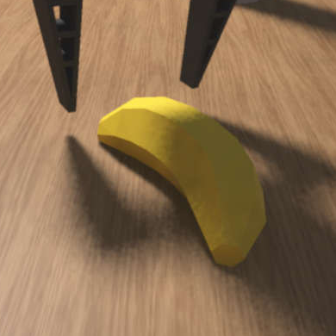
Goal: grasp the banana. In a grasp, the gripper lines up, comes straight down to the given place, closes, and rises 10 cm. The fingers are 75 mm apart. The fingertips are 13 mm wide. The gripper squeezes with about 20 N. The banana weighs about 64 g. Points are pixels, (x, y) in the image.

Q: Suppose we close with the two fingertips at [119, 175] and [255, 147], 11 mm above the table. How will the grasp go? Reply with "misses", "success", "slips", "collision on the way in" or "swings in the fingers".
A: success
